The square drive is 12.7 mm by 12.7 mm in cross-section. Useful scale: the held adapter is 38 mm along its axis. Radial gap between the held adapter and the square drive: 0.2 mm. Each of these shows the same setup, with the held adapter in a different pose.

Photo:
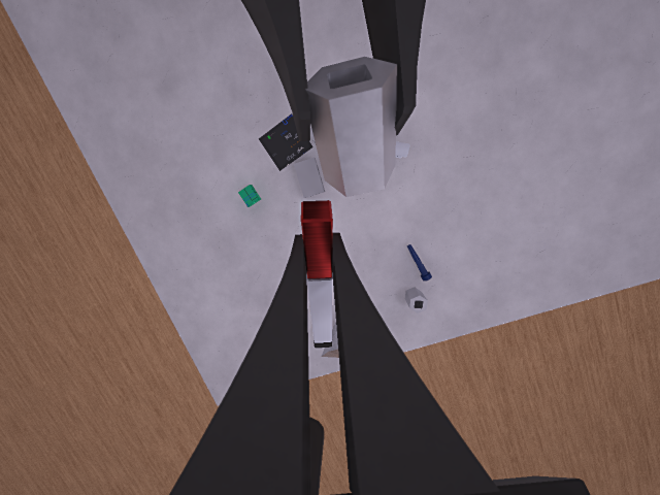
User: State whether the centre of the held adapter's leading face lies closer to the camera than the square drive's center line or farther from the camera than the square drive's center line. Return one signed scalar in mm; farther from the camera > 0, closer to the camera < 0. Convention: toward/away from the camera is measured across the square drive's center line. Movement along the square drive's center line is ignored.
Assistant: 17.0

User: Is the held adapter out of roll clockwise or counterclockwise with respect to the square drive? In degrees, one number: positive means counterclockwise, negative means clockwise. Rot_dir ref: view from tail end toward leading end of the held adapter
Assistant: 2

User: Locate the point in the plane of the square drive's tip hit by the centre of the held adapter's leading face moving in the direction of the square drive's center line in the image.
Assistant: (358, 184)

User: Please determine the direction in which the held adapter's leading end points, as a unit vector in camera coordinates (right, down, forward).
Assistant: [0.18, 0.60, 0.78]

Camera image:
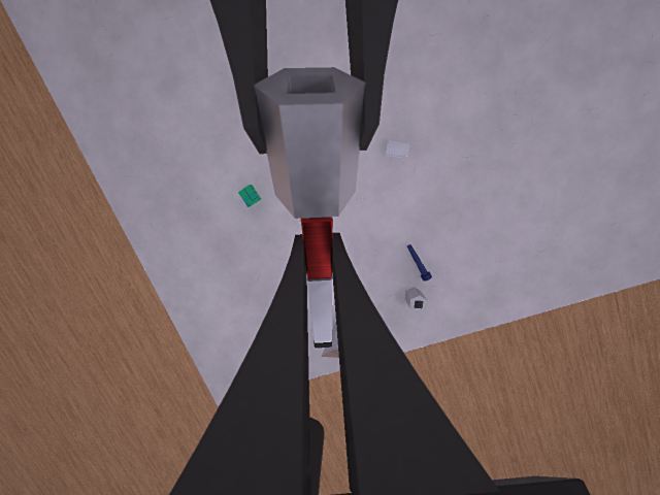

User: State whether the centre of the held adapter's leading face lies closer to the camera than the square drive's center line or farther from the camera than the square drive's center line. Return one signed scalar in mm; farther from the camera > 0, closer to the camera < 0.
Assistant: 0.0

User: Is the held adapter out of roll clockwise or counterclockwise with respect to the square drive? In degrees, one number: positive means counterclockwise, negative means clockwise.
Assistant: 0

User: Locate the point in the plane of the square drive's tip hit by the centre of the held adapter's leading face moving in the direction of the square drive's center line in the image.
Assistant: (316, 209)

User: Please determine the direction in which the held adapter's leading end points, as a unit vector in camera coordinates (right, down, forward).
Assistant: [0.00, 0.64, 0.77]

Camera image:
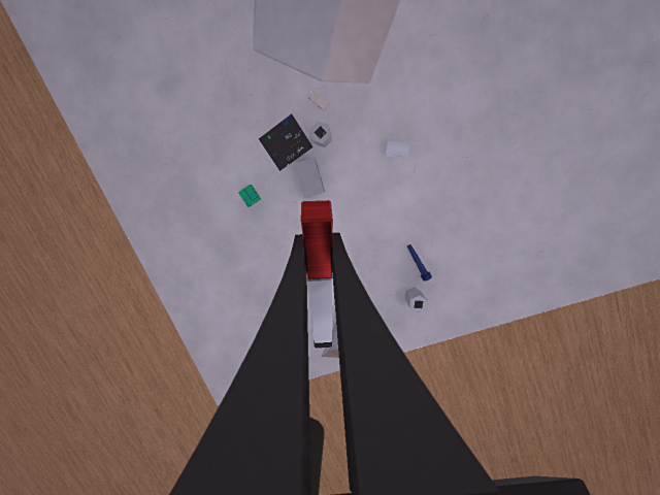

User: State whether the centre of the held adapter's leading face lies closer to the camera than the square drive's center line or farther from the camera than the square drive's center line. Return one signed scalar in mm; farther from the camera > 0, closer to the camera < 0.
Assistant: -5.5

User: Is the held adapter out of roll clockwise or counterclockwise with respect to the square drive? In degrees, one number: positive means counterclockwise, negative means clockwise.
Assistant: -23

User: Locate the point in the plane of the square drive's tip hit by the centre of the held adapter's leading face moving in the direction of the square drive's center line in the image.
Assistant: (318, 218)

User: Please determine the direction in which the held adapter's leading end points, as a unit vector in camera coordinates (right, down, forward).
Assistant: [-0.29, 0.64, 0.72]

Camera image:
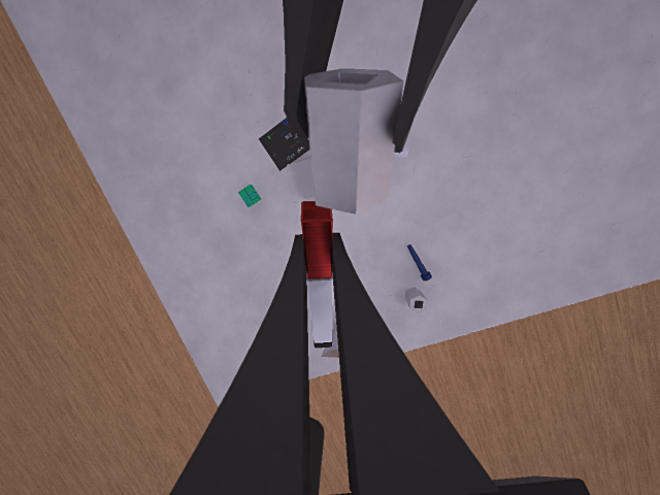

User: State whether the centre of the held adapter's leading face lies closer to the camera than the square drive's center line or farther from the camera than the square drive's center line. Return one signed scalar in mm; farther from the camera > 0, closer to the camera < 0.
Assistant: 1.8

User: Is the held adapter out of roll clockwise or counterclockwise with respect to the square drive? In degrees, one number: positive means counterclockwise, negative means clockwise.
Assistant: -27

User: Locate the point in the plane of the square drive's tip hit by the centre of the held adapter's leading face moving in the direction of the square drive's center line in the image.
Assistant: (347, 206)

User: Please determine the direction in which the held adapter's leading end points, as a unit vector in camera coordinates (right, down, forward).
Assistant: [0.03, 0.73, 0.68]

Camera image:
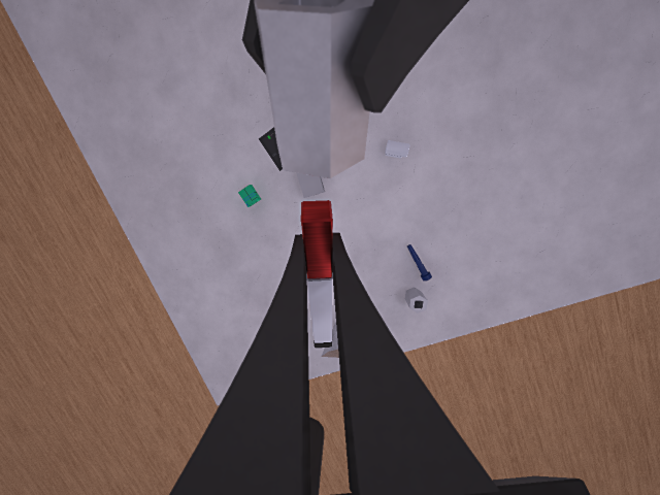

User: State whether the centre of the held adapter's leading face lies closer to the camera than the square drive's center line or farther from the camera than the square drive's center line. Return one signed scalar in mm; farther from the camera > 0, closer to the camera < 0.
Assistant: 1.0

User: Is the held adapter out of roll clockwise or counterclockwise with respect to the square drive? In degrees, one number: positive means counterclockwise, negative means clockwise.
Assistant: -20

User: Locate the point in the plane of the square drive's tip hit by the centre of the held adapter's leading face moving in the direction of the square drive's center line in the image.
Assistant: (321, 207)

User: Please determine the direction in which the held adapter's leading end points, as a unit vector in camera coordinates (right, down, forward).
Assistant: [0.00, 0.64, 0.77]

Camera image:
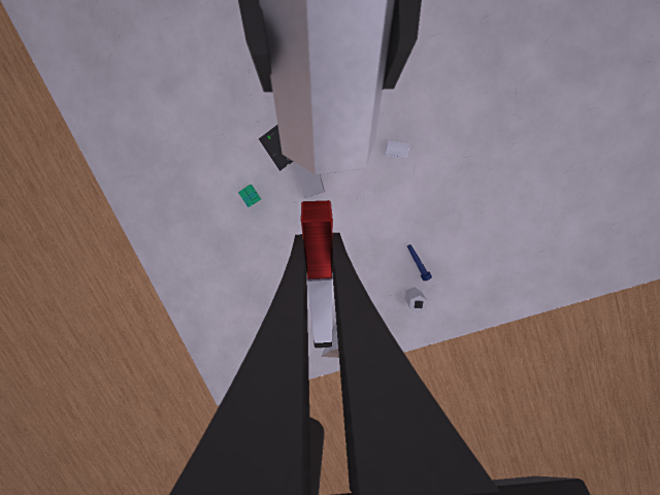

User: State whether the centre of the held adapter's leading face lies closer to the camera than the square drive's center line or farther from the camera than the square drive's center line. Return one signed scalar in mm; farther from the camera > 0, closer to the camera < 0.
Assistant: -1.7

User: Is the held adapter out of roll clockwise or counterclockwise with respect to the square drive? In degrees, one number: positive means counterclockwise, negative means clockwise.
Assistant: 10

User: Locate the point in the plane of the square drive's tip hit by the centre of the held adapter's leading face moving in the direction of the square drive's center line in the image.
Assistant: (329, 212)

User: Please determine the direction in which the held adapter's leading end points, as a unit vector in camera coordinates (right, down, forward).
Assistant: [0.00, 0.64, 0.77]

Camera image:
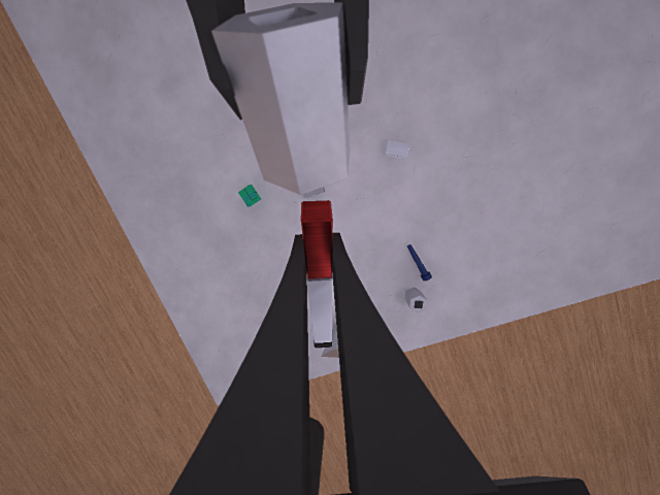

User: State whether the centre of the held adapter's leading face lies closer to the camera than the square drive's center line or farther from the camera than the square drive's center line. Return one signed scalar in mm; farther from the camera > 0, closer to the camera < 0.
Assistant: -3.9

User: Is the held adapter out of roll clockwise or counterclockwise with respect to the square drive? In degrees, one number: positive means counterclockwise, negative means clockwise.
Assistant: 20

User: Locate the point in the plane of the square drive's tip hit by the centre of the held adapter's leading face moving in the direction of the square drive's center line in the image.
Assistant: (312, 216)

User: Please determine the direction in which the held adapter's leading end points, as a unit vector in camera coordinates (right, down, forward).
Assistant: [0.10, 0.64, 0.76]
